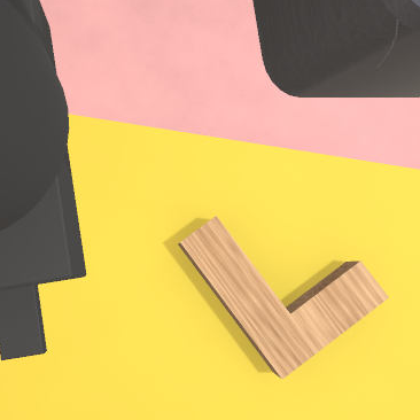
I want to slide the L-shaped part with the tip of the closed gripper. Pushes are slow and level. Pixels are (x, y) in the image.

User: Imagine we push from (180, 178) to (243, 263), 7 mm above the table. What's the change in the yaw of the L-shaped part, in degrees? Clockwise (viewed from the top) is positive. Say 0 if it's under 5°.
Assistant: 0
